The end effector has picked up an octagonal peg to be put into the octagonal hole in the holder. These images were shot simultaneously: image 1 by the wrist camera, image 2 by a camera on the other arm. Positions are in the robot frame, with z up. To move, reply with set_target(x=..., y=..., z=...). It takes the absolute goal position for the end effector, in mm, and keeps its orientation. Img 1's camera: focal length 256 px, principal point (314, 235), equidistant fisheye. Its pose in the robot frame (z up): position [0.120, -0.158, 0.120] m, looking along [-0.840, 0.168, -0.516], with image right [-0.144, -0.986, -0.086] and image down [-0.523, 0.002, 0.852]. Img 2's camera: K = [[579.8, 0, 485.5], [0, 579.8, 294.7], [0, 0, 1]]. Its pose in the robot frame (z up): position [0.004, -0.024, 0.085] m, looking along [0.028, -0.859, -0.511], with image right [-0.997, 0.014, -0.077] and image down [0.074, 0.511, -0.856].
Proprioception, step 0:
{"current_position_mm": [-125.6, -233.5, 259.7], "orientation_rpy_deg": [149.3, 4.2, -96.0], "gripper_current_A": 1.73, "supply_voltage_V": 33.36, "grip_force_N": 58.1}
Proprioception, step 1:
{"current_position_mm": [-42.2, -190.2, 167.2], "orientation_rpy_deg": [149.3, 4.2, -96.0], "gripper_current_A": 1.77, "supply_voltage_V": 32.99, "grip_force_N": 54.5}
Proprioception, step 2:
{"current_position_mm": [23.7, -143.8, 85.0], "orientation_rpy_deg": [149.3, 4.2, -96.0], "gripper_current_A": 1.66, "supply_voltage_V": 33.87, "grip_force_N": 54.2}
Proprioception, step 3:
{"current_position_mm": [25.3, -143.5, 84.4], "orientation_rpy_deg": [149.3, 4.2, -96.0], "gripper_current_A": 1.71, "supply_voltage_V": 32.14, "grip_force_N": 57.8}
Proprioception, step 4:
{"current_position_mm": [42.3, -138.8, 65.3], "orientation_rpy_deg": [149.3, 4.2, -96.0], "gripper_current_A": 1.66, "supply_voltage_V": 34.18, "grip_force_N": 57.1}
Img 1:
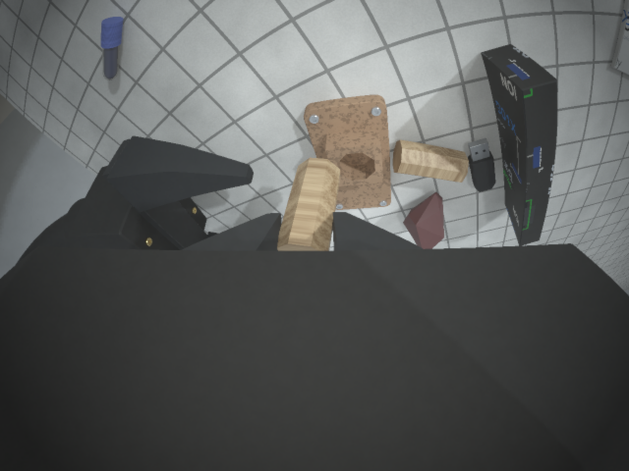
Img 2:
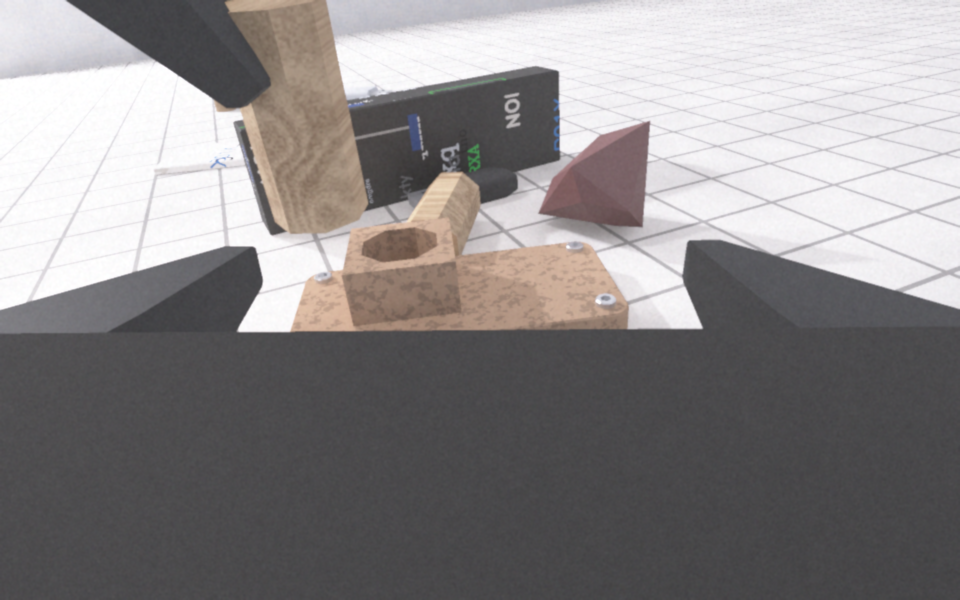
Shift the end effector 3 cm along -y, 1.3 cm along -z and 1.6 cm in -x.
set_target(x=26.3, y=-168.8, z=52.3)
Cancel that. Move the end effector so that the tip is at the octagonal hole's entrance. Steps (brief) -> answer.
Now at [42.3, -138.8, 65.3]
Move by [-12.4, -16.5, -16.5]
x: 42.3 - 12.4 = 29.9
y: -138.8 - 16.5 = -155.3
z: 65.3 - 16.5 = 48.8
So: set_target(x=29.9, y=-155.3, z=48.8)
